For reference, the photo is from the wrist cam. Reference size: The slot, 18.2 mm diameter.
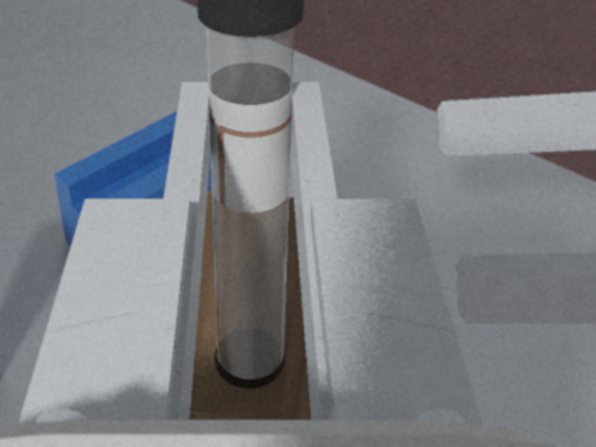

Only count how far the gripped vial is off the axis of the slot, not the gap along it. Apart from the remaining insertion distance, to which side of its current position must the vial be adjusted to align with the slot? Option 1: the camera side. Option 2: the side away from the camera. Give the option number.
2
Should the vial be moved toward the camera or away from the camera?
away from the camera
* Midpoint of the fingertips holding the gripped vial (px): [250, 107]
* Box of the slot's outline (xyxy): [214, 328, 285, 388]
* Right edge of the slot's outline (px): [285, 357]
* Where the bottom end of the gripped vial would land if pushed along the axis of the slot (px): [250, 372]
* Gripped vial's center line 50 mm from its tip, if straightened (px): [250, 197]
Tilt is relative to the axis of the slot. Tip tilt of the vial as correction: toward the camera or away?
As correction, the tip should be tilted 2° away from the camera.
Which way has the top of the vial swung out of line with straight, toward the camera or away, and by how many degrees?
Away from the camera, 2°
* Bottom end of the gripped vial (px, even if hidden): [250, 353]
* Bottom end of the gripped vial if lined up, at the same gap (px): [249, 338]
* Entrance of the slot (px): [249, 357]
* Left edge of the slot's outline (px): [214, 357]
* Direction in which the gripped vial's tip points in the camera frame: [0.00, 0.88, 0.48]
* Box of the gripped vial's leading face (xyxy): [220, 329, 280, 378]
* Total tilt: 2°
